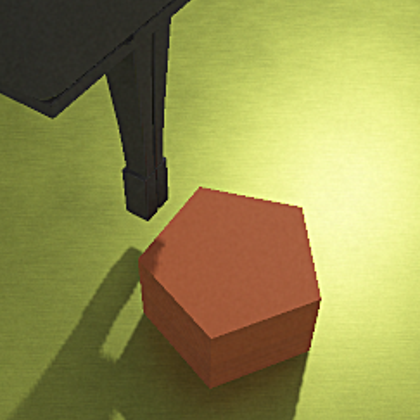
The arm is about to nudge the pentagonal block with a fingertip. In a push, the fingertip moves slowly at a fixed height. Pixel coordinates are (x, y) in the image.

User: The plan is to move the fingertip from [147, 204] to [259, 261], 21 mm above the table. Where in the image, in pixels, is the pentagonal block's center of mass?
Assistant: [232, 282]

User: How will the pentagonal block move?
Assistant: It slides, and turns clockwise by about 20° (seen from above).
